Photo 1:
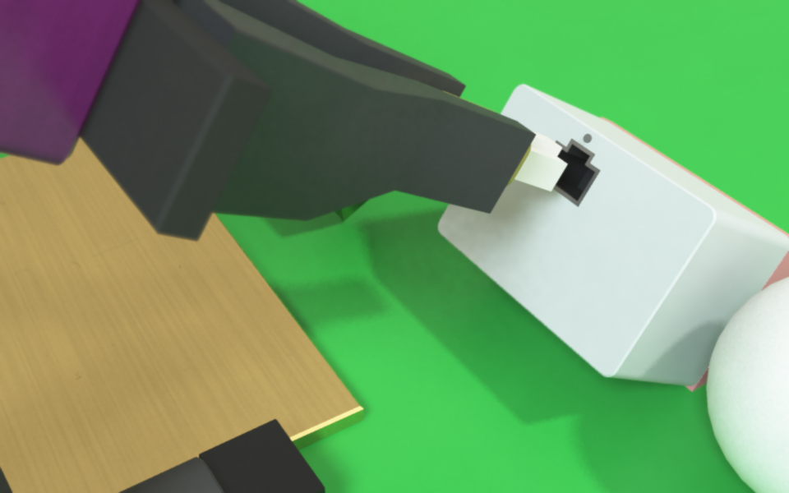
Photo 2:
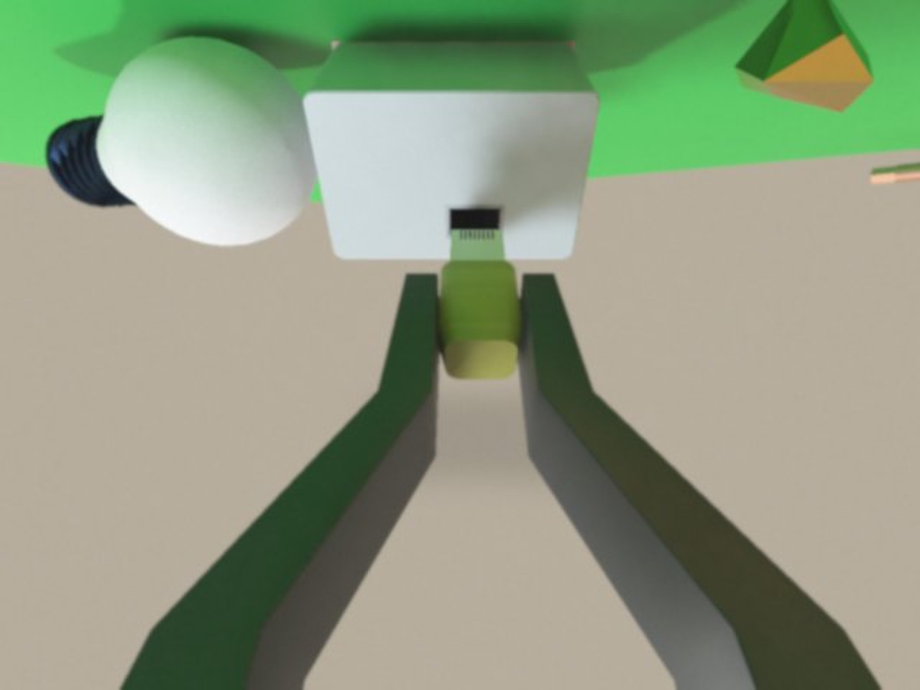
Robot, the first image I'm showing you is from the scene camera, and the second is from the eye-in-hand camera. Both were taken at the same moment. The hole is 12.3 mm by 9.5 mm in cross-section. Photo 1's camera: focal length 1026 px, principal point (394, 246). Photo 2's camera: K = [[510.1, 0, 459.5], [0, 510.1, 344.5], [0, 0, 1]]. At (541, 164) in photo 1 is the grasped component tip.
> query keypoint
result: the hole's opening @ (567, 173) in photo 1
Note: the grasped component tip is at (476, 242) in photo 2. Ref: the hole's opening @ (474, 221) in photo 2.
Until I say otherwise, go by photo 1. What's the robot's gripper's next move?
It's lined up and straight, so guide it straight in.
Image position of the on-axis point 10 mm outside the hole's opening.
(540, 163)
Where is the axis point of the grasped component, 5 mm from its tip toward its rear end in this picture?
(527, 159)
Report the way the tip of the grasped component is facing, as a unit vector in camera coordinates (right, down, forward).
[0.68, 0.15, 0.72]
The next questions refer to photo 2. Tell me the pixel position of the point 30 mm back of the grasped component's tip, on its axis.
(479, 331)
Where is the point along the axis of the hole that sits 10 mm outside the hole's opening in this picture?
(475, 245)
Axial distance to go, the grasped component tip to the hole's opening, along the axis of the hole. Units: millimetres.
9.2 mm
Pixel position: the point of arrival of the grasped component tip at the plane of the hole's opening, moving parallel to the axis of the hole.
(475, 220)
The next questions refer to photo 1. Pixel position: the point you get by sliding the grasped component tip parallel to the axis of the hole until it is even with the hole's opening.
(566, 173)
